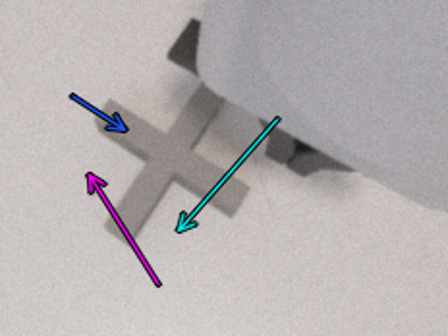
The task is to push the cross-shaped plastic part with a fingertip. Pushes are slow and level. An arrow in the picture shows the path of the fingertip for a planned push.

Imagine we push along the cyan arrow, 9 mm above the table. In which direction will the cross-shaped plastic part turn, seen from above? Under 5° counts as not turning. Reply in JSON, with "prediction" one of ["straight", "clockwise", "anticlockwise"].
{"prediction": "clockwise"}
